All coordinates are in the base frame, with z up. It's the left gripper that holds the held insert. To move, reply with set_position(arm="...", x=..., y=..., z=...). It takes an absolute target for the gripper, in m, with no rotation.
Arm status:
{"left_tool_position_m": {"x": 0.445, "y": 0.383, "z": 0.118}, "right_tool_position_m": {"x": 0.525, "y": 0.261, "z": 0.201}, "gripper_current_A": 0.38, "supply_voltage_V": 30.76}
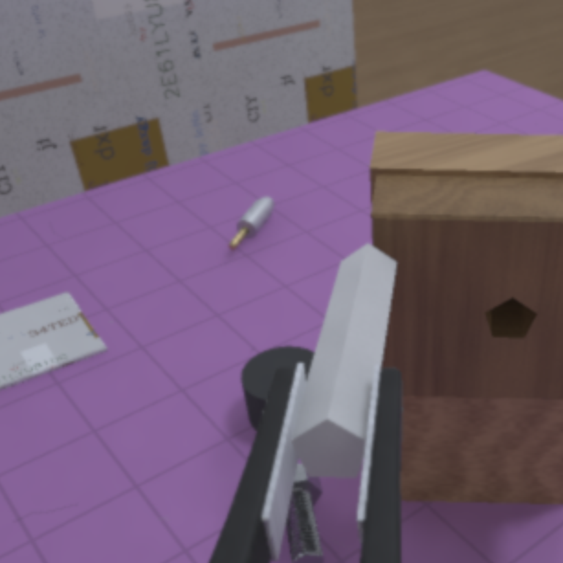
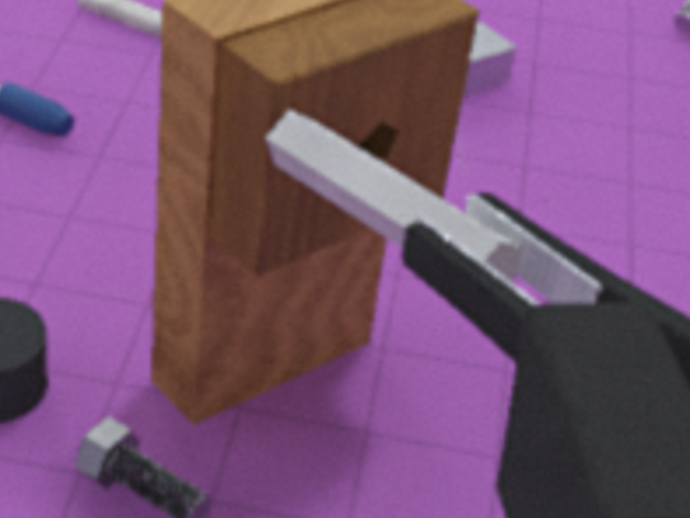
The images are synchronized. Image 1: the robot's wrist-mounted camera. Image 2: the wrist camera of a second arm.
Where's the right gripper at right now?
{"x": 0.525, "y": 0.261, "z": 0.201}
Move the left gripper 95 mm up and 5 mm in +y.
set_position(arm="left", x=0.445, y=0.388, z=0.213)
